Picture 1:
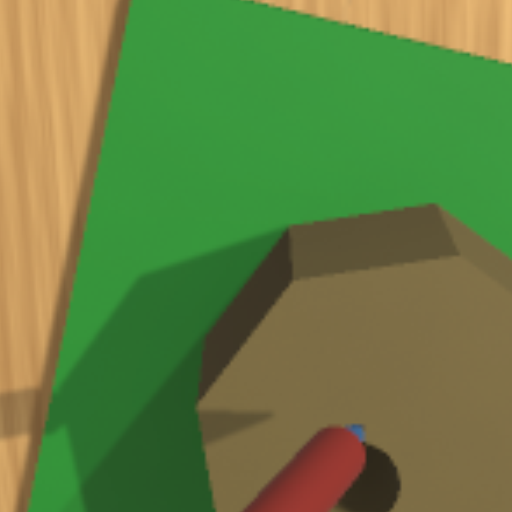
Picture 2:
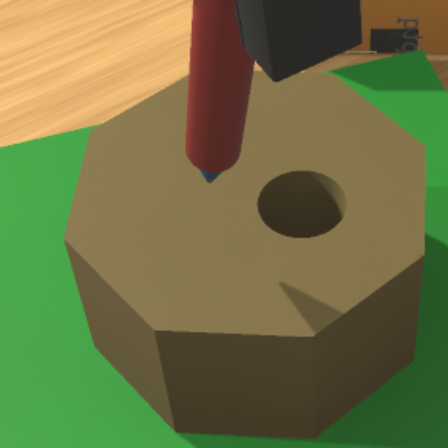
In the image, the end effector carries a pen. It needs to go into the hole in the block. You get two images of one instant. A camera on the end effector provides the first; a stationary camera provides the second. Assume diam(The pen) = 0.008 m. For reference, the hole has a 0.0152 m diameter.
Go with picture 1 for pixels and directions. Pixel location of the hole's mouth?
(351,486)
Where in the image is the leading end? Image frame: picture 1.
(361,426)
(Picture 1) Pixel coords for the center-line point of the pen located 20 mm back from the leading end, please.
(319,474)
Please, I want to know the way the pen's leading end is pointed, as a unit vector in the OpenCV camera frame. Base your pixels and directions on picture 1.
[0.38, -0.31, 0.87]
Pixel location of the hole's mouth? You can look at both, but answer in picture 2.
(302,203)
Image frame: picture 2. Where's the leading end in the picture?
(209,181)
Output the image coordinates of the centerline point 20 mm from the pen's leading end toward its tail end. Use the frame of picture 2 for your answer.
(215,123)
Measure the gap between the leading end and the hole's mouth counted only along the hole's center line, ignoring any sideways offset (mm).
16
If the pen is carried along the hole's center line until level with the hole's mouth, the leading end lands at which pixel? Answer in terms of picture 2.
(217,244)
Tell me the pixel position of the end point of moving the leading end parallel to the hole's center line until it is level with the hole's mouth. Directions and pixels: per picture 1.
(354,386)
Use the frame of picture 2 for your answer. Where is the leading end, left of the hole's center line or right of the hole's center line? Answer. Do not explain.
Left
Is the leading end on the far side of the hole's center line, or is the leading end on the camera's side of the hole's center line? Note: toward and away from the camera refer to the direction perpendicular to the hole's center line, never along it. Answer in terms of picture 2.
Camera's side
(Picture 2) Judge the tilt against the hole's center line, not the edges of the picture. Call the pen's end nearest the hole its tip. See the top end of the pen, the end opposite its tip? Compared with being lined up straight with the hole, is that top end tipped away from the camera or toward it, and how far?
Toward the camera, 19 degrees.
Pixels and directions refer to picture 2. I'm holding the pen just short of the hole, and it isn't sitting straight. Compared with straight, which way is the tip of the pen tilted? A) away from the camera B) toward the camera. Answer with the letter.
A
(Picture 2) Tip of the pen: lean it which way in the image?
Right
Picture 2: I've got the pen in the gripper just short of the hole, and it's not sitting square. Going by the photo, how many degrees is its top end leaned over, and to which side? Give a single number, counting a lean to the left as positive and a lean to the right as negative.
-6°
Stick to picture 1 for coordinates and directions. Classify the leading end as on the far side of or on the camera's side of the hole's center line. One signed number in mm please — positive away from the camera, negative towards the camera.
-16
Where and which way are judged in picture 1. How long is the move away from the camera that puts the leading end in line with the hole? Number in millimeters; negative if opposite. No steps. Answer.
16
